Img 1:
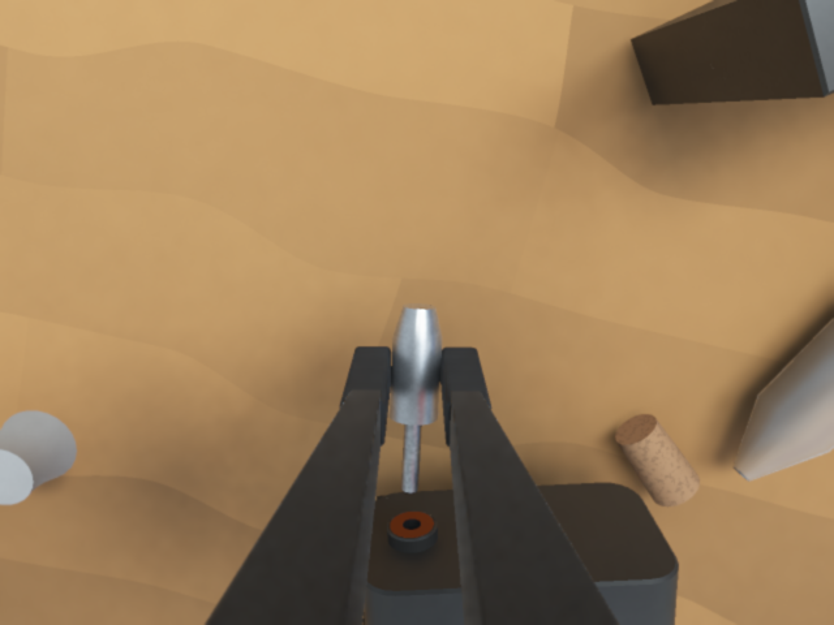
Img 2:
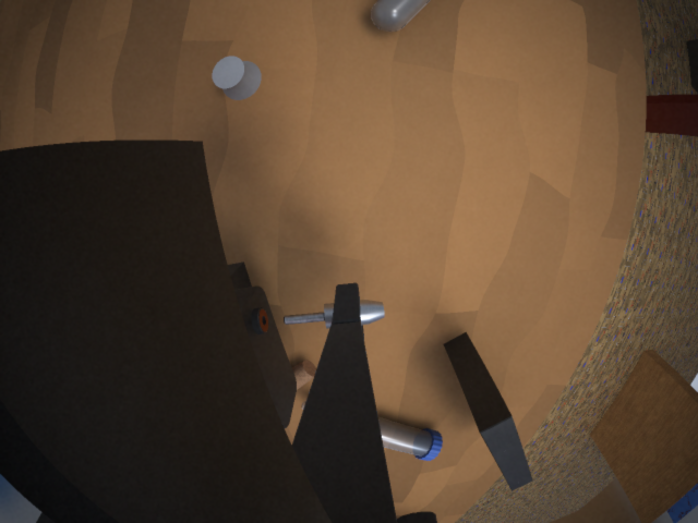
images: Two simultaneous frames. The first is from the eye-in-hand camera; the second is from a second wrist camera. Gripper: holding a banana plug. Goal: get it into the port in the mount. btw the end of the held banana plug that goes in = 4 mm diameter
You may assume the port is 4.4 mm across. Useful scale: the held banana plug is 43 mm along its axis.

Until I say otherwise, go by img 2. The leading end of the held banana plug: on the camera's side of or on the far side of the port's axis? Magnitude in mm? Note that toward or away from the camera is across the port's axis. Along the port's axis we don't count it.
camera's side, 1.6 mm
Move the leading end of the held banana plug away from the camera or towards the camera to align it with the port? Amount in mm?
away, 1.6 mm
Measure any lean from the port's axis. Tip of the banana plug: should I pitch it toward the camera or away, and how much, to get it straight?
Away, 7.9°
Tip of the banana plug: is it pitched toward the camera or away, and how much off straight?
Toward, 7.9°
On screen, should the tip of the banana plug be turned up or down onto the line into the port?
down
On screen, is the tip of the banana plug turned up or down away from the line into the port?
up
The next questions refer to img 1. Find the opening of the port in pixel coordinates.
(411, 524)
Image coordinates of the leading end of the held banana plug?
(409, 490)
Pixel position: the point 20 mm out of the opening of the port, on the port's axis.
(406, 448)
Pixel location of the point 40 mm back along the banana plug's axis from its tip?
(418, 320)
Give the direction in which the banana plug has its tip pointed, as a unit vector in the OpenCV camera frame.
[-0.05, 0.98, 0.19]
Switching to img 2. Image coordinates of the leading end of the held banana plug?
(284, 320)
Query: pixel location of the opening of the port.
(263, 320)
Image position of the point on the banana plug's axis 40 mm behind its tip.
(376, 310)
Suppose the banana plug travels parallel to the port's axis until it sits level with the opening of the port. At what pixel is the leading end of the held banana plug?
(262, 322)
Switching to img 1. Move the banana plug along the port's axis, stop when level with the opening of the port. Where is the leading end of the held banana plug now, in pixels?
(412, 529)
